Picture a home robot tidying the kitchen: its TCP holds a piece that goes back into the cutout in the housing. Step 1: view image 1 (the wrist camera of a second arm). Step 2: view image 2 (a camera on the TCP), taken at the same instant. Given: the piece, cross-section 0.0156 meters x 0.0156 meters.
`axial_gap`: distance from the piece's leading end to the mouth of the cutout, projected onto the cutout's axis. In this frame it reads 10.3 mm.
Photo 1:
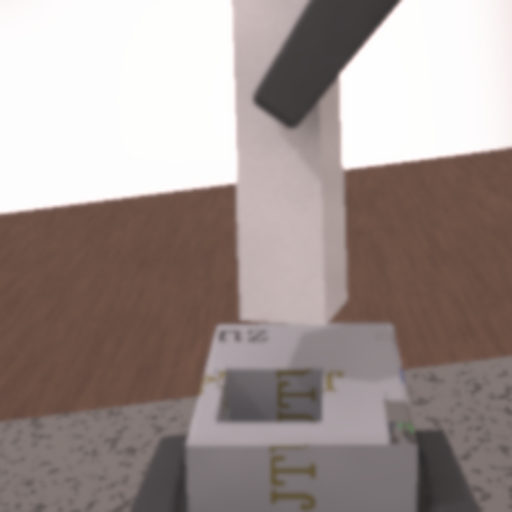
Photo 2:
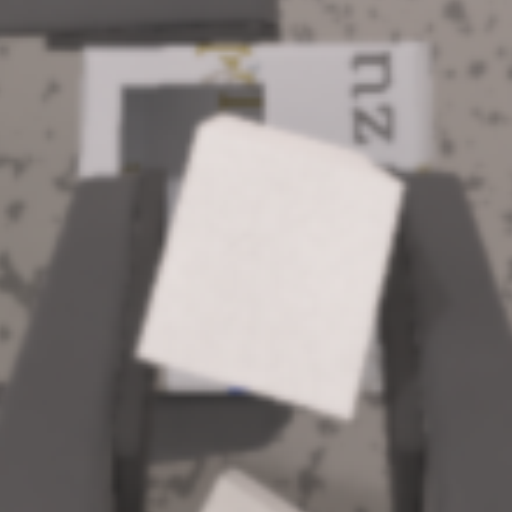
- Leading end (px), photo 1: x=295, y=309
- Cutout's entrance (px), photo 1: x=272, y=392
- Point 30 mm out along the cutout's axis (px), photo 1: x=269, y=227
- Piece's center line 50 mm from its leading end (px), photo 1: x=287, y=37
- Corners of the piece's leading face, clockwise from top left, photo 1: x=240, y=320, x=269, y=295, x=347, y=300, x=325, y=325
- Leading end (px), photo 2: x=271, y=208
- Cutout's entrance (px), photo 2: x=191, y=164
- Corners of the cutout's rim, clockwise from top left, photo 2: x=120, y=85, x=265, y=83, x=266, y=246, x=116, y=247
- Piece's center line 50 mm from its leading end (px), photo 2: x=272, y=249
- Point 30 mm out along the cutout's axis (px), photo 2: x=135, y=184
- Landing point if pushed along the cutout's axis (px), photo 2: x=284, y=200
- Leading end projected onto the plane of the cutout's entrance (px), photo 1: x=296, y=361
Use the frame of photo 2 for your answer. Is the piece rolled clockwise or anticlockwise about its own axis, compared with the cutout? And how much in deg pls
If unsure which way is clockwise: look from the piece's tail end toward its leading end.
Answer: Clockwise, 15.8°
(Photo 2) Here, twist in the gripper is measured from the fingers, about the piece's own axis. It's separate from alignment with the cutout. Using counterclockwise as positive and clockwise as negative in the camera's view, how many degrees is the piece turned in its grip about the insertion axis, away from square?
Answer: -15.3°
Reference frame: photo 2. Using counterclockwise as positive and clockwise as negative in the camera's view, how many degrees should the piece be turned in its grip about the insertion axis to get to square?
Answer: +15.3°
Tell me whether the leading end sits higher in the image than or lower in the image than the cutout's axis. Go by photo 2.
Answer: Lower
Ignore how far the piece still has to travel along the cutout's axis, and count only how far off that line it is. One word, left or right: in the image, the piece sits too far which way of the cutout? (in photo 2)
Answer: right
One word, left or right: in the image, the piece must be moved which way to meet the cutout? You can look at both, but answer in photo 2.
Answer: left
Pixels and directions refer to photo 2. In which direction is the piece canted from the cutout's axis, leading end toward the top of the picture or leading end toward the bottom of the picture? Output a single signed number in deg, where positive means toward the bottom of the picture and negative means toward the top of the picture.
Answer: +1.4
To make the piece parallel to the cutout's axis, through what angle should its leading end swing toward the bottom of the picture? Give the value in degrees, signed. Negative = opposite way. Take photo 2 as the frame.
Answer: -1.4
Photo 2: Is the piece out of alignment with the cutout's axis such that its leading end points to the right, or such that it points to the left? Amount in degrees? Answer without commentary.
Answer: Left, 8.3°
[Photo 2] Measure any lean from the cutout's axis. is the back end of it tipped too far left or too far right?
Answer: right
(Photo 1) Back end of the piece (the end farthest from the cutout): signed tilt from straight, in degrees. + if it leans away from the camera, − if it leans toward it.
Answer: 8.4°
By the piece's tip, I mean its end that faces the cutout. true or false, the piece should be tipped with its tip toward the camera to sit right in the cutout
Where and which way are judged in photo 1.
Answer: false
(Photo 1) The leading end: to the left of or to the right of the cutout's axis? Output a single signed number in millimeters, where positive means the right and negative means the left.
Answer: +4.4
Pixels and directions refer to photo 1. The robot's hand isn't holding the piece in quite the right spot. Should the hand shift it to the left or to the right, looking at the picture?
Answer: It should shift it to the left.
